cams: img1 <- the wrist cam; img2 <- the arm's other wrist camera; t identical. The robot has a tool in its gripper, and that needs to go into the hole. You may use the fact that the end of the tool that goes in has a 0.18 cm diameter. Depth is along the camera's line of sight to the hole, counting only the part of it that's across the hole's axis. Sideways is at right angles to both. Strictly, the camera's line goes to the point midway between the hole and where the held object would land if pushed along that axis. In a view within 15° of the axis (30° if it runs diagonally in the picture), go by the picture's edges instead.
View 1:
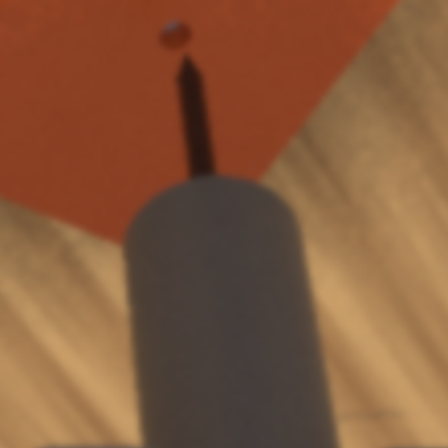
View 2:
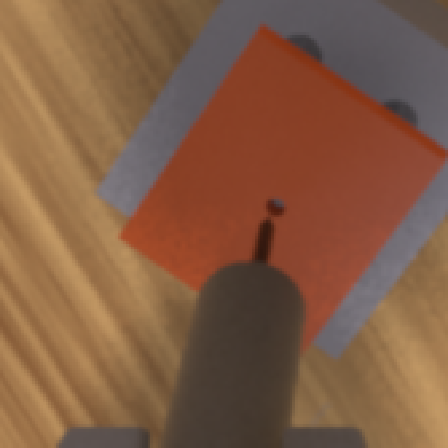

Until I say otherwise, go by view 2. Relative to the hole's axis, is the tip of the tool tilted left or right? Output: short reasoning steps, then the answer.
Tip at x=268, y=217
30 mm back along its center line: x=238, y=371
If it were straight, that would be at x=183, y=376
The difference has a component of 46.9 px right
At about 11.22 px/mm, that's 46.9 / 11.22 = 4.2 mm
Its tail end leans asin(4.2 / 30) = 8° that way, so its tip points left
So: Left

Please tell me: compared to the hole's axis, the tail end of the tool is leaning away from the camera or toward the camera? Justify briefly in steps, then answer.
If it were straight, the tool would be seen about 32° from end-on
It's seen about 27° from end-on
Its tail end leans 32 - 27 = 5° toward the camera, so its tip points away from the camera
So: Toward

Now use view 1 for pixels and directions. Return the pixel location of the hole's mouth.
x=175, y=36

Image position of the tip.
x=186, y=55

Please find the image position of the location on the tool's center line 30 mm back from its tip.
x=229, y=365

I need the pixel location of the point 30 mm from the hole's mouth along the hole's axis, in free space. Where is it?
x=305, y=322

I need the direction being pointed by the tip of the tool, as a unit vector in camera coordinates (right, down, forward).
[-0.03, -0.63, 0.77]

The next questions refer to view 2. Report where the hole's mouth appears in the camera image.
x=275, y=207

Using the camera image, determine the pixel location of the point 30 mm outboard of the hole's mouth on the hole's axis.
x=192, y=361

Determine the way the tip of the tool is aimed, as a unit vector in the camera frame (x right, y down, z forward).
[0.03, -0.22, 0.97]

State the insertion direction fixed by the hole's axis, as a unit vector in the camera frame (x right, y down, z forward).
[0.19, -0.24, 0.95]

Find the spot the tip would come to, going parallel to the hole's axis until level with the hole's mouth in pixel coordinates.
x=274, y=207

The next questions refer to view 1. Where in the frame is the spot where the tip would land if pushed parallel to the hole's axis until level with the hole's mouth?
x=177, y=35

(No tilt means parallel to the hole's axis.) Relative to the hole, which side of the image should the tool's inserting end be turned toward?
Left

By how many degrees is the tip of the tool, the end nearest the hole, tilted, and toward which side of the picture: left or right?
10° to the right
